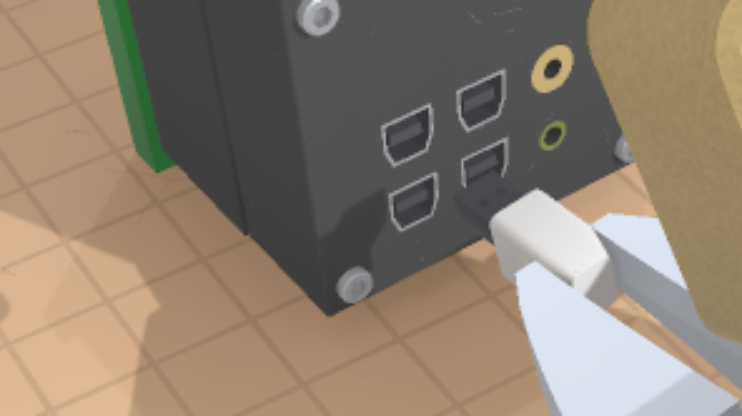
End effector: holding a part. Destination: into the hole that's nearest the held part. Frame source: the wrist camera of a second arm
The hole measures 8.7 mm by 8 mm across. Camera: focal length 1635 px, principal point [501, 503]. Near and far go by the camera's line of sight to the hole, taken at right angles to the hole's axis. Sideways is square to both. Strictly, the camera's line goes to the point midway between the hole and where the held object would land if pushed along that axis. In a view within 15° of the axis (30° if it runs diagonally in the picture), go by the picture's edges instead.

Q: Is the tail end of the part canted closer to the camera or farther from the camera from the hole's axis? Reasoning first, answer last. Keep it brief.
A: If it were straight, the part would be seen about 50° from end-on
It's seen about 45° from end-on
Its tail end leans 50 - 45 = 5° closer to the camera, so its tip points farther from the camera
So: Closer
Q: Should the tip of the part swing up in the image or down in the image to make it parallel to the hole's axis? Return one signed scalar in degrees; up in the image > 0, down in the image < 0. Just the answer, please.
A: 3
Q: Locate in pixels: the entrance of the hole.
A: [408, 137]
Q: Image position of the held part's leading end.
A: [476, 199]
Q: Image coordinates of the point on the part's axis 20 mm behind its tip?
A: [550, 255]
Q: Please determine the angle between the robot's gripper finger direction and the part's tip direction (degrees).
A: 0
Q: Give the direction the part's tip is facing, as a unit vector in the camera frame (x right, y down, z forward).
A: [-0.57, -0.55, 0.61]
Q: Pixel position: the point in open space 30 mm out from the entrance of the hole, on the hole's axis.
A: [515, 232]
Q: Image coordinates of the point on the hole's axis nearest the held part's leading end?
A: [478, 199]
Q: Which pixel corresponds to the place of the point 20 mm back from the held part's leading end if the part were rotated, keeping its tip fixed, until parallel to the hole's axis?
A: [552, 266]
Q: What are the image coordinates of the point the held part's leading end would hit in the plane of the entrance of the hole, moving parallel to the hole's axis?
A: [406, 137]
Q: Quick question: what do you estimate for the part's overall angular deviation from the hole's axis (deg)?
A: 6
